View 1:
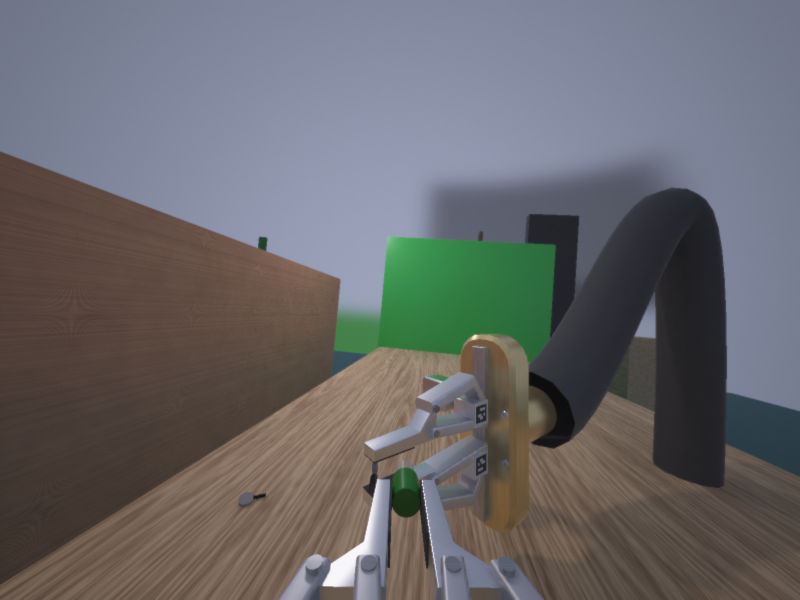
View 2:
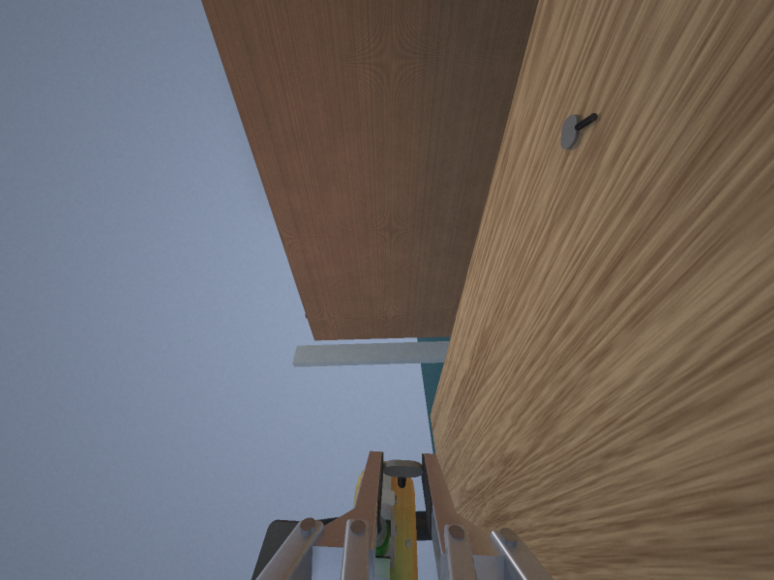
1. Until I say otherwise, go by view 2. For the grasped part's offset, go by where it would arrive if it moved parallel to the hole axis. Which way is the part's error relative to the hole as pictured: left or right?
Right
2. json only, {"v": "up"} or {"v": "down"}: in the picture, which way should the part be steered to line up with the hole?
{"v": "down"}
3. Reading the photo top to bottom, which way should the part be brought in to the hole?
Toward the bottom
